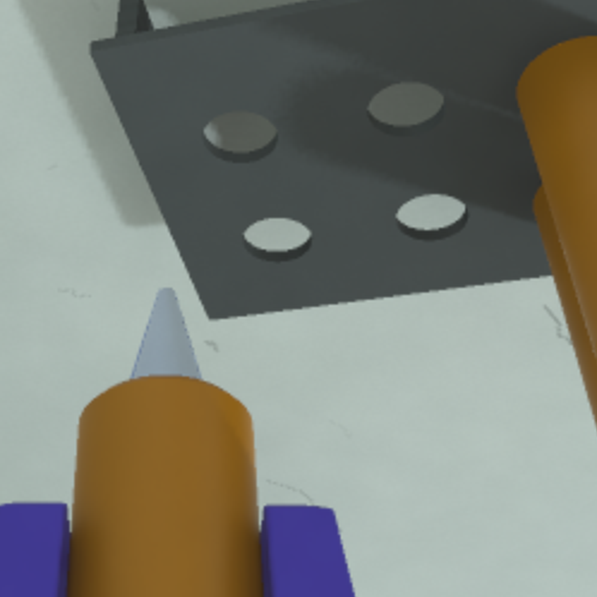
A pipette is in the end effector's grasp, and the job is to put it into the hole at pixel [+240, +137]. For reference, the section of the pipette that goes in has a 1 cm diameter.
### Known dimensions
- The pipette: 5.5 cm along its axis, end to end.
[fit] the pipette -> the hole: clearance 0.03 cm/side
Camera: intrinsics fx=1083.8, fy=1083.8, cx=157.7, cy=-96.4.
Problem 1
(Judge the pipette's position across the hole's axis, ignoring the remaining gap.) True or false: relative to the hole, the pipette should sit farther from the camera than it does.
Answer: True
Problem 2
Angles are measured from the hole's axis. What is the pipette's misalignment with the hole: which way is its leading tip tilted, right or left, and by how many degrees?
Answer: Left, 2 degrees
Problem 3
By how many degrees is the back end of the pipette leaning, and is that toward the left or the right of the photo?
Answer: 2°, toward the right.
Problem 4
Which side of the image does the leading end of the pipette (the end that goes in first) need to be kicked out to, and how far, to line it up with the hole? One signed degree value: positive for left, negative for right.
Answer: -2°
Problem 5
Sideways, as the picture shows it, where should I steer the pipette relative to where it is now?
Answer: Further right
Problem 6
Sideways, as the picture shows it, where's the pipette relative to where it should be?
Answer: Too far left
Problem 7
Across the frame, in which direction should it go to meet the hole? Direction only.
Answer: right
